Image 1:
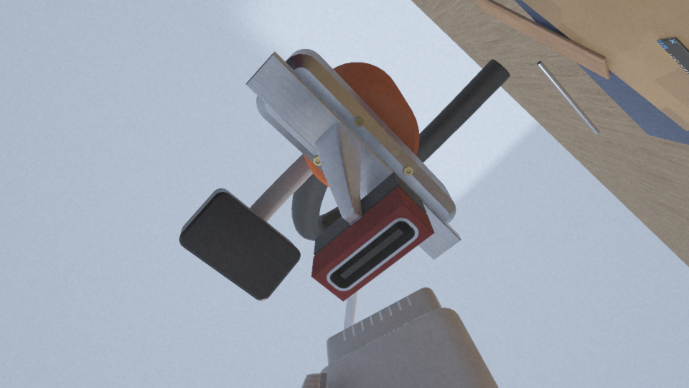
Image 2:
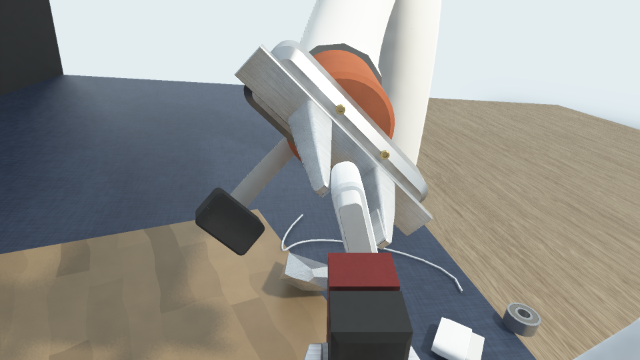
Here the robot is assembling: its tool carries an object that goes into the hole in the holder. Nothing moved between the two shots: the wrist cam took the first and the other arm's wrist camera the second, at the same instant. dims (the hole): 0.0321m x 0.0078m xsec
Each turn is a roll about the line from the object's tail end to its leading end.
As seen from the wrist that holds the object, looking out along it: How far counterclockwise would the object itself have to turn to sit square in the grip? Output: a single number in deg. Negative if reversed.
-30
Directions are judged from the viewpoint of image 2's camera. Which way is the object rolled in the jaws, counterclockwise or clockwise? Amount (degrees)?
Clockwise, 30°
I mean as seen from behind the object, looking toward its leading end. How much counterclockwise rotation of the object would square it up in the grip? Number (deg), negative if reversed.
-30
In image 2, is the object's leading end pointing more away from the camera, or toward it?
Toward
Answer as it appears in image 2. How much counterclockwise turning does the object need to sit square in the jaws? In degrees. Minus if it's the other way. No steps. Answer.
30
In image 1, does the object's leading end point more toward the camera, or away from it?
Away
